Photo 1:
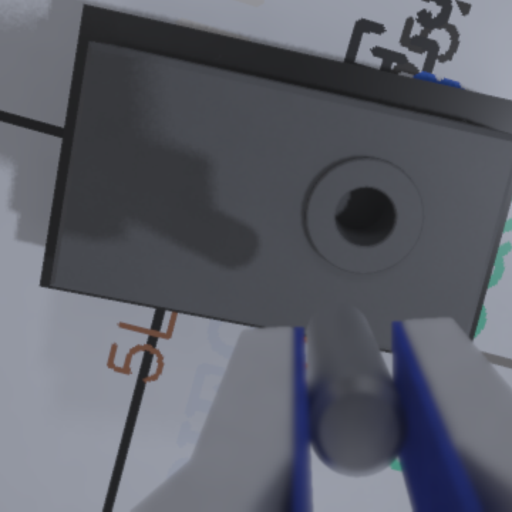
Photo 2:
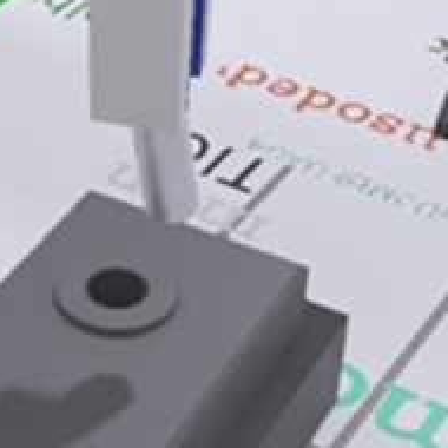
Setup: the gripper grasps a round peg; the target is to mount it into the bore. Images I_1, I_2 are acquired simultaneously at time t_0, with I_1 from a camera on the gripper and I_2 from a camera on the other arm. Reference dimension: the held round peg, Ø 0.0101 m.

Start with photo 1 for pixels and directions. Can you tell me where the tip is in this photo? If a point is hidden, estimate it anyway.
[337, 332]
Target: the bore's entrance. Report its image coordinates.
[365, 217]
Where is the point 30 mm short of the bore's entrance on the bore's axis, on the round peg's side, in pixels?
[388, 265]
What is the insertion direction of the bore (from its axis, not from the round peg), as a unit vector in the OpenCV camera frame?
[-0.04, -0.16, 0.99]
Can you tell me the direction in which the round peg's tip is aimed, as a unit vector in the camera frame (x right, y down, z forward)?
[-0.02, 0.02, 1.00]
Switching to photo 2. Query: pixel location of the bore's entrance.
[117, 287]
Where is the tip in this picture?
[173, 211]
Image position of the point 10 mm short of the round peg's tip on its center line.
[166, 166]
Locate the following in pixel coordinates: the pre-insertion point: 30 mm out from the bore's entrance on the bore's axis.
[121, 162]
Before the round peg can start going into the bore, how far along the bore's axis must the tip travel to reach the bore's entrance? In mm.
27 mm
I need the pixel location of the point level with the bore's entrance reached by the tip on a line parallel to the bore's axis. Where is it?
[166, 324]
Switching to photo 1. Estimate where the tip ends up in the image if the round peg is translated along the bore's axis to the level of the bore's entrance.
[328, 274]
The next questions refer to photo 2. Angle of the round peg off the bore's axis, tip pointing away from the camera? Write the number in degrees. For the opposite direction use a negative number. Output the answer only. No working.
-2
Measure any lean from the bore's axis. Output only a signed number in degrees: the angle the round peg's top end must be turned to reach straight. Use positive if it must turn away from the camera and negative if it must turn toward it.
-2
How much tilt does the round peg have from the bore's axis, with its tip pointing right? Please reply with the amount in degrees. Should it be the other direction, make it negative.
10
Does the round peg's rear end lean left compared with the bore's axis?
Yes
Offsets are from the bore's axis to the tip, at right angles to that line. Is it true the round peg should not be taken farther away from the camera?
No
